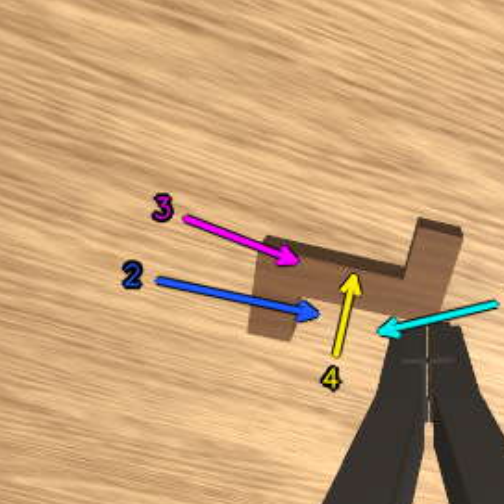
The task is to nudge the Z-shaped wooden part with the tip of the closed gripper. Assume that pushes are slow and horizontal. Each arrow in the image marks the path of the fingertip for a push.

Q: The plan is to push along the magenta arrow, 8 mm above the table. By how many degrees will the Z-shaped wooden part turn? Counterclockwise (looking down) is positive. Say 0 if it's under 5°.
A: 0
